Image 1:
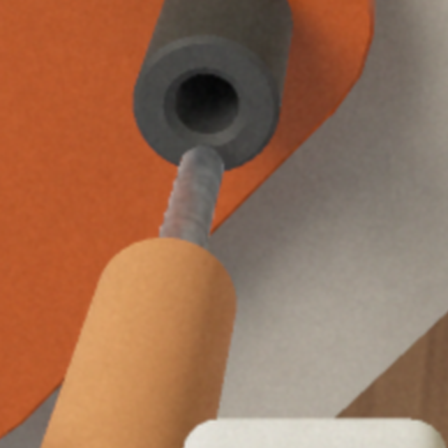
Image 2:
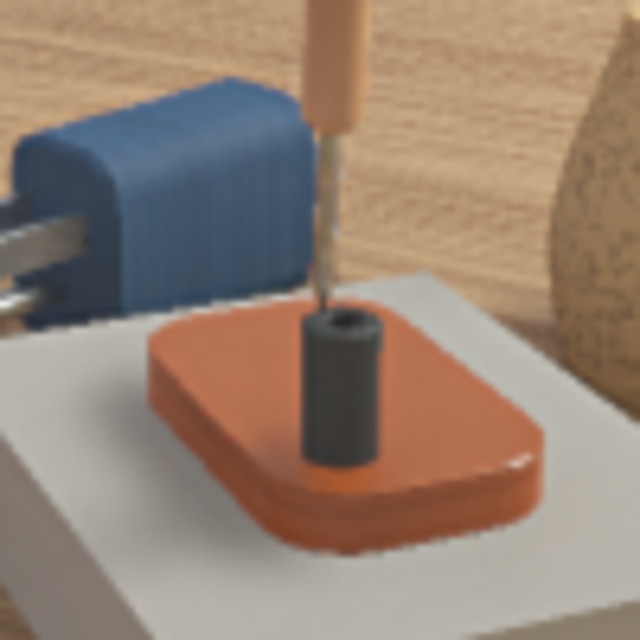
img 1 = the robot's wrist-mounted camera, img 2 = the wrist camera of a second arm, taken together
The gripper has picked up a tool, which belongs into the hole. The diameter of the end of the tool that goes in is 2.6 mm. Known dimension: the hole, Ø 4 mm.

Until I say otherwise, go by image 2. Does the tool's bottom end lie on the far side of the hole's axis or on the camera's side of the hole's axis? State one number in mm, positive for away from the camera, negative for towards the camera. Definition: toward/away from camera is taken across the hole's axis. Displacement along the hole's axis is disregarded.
1
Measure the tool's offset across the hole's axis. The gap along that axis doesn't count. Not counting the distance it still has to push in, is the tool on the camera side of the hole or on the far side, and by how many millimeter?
On the far side, 1 mm.
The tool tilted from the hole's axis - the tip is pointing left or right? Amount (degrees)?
Left, 2 degrees
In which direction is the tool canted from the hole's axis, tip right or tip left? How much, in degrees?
Left, 2 degrees
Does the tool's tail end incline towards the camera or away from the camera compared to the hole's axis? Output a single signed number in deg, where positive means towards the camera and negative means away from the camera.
1
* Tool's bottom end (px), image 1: [207, 145]
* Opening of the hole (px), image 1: [205, 107]
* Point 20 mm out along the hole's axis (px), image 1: [171, 247]
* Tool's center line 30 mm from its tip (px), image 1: [150, 362]
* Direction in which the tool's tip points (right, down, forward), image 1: [0.00, -0.31, 0.95]
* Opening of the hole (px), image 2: [342, 319]
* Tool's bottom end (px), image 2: [321, 314]
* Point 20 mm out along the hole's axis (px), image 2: [344, 146]
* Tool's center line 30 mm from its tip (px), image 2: [335, 55]
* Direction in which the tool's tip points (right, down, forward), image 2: [-0.04, 0.95, 0.32]
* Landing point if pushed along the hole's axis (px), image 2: [321, 316]
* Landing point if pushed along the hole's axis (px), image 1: [208, 144]
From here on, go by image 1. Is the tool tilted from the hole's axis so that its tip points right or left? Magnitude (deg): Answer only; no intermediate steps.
Right, 1 degree
